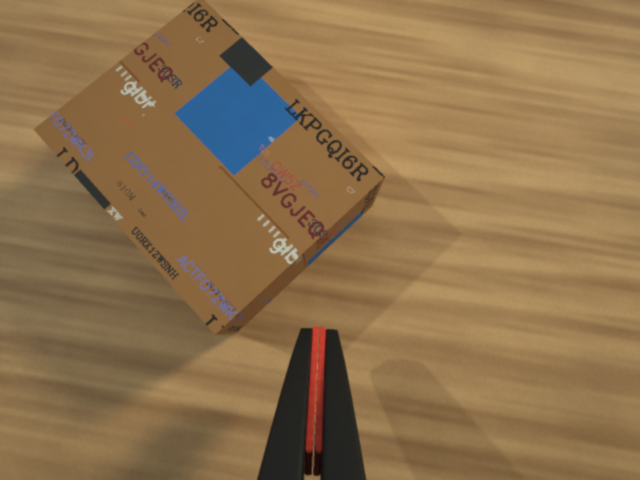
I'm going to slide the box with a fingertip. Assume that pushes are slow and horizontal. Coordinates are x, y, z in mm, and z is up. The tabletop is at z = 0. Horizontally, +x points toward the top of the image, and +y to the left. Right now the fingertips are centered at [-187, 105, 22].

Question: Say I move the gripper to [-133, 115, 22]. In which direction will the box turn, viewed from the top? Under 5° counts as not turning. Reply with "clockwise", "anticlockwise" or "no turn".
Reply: anticlockwise

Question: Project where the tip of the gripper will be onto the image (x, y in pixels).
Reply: [281, 134]

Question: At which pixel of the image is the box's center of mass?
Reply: [219, 171]

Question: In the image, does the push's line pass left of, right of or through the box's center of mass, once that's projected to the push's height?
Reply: Right of it
